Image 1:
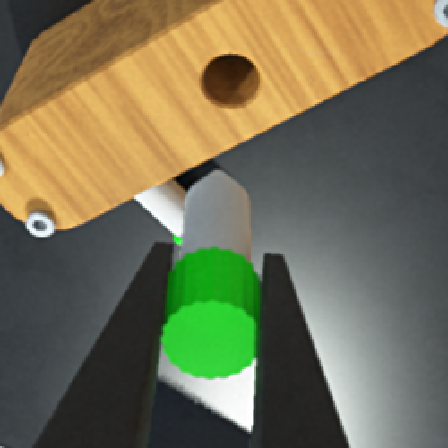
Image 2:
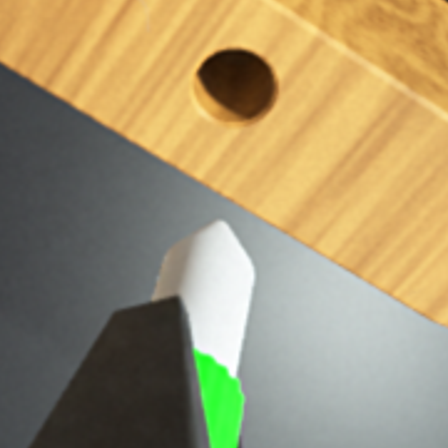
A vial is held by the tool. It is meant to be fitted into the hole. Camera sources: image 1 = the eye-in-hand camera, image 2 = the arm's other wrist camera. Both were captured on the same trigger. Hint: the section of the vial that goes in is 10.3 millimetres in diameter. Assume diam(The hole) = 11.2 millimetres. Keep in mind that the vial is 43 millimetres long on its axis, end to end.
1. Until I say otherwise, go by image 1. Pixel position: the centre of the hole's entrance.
x=231, y=81

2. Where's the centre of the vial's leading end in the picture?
x=218, y=176

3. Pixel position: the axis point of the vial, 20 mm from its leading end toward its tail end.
x=215, y=242

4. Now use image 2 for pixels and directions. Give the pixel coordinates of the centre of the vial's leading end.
x=218, y=229

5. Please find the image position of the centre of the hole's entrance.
x=233, y=87

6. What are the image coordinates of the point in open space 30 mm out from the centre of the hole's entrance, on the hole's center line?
x=227, y=202

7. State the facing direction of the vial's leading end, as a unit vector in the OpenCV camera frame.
[0.18, -0.60, 0.78]

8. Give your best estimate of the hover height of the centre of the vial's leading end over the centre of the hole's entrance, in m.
0.035

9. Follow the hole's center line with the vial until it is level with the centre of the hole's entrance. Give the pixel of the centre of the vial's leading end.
x=227, y=92

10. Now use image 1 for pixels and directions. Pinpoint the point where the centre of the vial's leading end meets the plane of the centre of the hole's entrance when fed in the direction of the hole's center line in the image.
x=229, y=76

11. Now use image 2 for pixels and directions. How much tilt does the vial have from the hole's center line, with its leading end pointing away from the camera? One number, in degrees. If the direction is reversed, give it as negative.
0.1

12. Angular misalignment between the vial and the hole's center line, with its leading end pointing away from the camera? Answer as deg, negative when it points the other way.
0.1

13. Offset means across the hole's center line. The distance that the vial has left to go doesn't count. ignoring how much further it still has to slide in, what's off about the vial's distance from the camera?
it's too far

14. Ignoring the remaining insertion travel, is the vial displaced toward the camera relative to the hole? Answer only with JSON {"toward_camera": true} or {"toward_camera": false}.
{"toward_camera": false}

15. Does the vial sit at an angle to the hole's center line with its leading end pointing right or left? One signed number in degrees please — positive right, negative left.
5.3

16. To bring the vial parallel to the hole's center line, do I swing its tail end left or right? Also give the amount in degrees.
5.3 degrees right

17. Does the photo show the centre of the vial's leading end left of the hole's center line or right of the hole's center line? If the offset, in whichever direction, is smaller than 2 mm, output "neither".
neither
